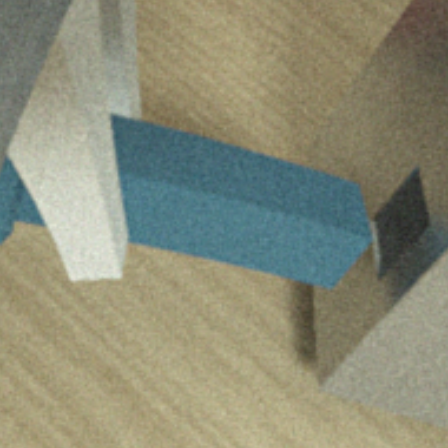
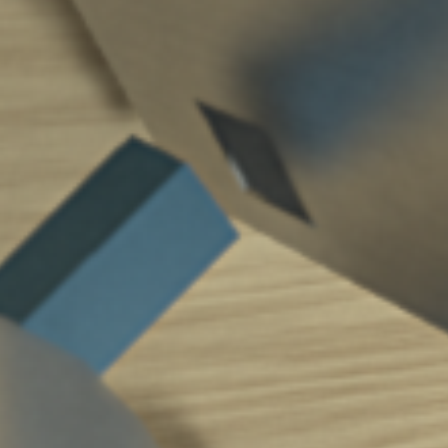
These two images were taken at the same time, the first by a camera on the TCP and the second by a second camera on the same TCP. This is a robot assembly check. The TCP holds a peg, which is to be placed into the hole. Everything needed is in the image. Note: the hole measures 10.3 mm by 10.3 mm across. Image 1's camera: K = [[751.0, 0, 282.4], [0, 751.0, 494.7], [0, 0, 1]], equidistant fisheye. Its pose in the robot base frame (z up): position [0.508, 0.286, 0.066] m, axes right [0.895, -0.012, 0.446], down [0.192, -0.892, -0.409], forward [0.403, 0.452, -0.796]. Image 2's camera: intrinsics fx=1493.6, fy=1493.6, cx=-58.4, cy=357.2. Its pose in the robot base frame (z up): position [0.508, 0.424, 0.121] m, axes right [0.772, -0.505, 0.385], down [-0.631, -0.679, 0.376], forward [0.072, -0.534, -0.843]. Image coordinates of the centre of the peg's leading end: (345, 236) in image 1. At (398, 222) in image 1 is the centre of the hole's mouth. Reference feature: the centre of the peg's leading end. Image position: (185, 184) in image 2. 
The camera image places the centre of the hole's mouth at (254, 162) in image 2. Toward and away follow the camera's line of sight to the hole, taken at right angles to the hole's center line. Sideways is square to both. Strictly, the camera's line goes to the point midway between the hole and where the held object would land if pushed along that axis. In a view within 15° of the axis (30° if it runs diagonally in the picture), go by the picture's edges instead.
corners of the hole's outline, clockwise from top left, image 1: (416, 167), (428, 224), (379, 278), (372, 221)
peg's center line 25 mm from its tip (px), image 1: (148, 184)
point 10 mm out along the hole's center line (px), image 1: (325, 193)
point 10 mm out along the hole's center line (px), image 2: (165, 235)
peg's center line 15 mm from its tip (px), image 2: (64, 303)
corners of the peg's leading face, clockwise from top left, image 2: (130, 133), (187, 162), (241, 236), (184, 204)
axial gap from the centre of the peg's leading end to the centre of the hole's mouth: 4.7 mm
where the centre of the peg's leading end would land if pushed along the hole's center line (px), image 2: (226, 151)
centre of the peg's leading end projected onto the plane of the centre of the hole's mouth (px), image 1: (378, 249)
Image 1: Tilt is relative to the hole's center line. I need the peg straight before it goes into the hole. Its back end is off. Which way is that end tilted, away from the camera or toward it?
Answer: Toward the camera.
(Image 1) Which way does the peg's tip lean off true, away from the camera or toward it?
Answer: Away
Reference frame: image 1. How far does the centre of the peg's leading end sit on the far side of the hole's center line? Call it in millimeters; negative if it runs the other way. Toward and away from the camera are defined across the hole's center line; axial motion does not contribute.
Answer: 2.5
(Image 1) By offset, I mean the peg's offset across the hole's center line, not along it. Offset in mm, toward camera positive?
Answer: -2.5 mm
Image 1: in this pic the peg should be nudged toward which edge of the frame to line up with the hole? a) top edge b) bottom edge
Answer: a
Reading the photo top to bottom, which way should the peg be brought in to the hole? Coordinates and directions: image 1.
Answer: Toward the top
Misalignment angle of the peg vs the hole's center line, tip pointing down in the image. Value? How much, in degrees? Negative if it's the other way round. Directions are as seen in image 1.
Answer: -4
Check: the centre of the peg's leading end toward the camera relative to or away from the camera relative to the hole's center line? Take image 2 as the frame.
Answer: away
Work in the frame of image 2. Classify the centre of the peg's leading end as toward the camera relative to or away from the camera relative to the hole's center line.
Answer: away
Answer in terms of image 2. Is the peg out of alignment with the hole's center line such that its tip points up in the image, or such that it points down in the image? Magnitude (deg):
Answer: up, 5°
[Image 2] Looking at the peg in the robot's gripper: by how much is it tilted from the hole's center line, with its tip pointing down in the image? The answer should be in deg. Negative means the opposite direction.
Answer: -5
